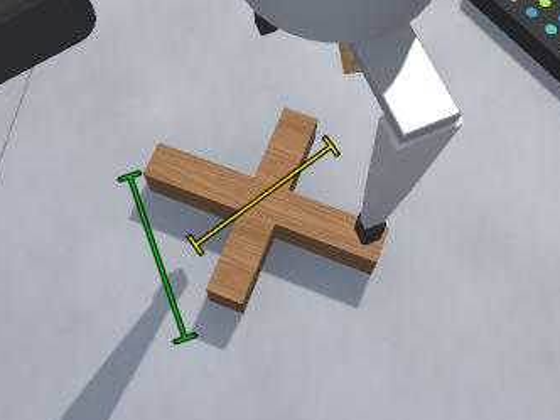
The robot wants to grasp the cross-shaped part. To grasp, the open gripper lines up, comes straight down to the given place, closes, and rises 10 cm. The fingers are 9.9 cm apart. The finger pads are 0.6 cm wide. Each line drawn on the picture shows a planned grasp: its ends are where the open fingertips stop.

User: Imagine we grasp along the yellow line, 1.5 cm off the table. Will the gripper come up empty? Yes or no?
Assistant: No
